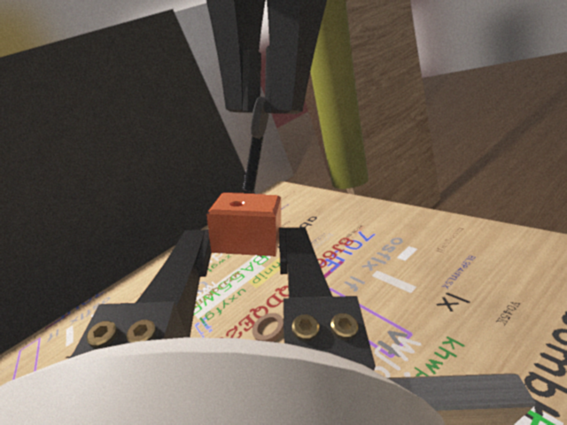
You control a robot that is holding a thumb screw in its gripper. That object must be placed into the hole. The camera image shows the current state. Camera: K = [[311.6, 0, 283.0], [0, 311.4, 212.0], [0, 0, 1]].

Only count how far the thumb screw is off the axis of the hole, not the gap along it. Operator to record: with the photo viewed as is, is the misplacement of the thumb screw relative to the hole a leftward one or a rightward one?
Rightward
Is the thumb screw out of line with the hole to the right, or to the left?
right
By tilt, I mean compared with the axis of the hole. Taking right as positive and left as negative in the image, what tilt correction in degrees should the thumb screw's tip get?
11°
